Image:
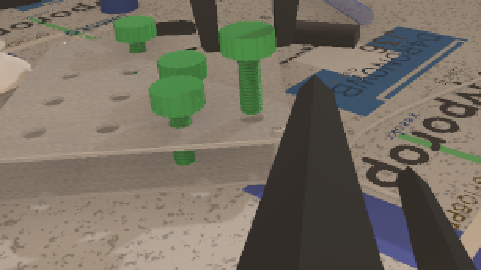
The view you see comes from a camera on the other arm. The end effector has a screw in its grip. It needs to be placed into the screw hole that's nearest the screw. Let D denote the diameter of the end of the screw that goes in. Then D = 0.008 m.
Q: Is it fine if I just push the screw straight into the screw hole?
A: Yes. It's lined up and straight, so slide it straight in.
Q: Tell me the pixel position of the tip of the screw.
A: (251, 110)
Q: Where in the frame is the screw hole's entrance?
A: (252, 117)
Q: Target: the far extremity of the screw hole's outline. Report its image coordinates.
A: (251, 112)
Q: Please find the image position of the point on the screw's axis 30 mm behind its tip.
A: (247, 31)
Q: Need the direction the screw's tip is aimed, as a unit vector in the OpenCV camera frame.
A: [0.03, 0.90, 0.43]
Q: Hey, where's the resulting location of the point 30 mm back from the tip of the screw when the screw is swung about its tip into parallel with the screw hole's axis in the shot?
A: (247, 31)
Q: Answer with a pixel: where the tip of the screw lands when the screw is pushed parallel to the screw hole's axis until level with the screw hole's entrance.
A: (252, 117)
